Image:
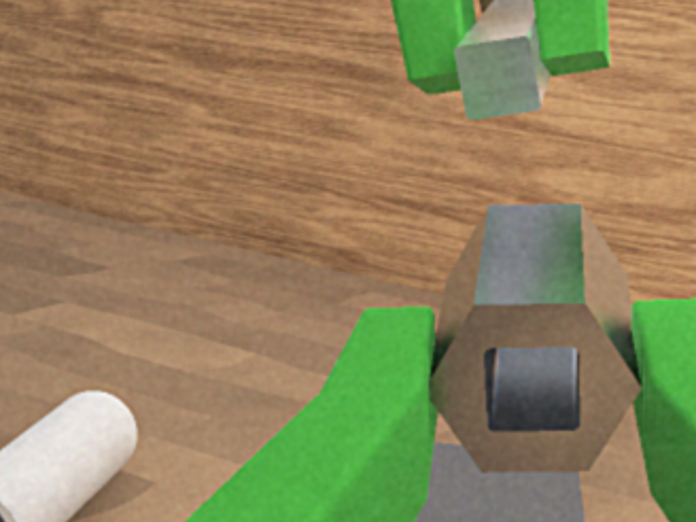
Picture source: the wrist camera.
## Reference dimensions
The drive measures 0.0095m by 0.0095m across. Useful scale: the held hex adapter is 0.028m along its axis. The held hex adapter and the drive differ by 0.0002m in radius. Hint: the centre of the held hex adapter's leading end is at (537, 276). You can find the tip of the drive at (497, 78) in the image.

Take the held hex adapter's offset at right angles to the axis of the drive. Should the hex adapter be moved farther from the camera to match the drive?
No
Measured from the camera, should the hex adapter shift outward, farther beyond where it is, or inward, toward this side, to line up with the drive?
Inward
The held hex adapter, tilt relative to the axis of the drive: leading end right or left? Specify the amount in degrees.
Left, 4°
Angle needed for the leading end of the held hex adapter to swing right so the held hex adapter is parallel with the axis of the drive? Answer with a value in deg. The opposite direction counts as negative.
4
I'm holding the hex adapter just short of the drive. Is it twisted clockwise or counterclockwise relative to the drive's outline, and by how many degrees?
Clockwise, 8 degrees.
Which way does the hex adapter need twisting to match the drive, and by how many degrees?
Counterclockwise, 8°
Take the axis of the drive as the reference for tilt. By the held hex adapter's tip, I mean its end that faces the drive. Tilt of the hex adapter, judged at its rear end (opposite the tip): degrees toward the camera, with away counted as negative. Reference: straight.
-3°
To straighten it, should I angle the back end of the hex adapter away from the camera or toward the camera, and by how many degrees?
Toward the camera, 3 degrees
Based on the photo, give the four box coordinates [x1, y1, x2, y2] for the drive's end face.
[453, 35, 541, 121]
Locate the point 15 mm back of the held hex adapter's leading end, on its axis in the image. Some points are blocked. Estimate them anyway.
(534, 331)
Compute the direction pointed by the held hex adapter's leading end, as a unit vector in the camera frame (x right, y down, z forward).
[0.03, -0.30, 0.95]
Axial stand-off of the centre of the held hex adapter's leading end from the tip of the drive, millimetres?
Unclear when looking along the axis: probably 0 to 7 mm. A look from the side would help.
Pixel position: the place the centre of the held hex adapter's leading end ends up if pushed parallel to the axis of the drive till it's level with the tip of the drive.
(537, 272)
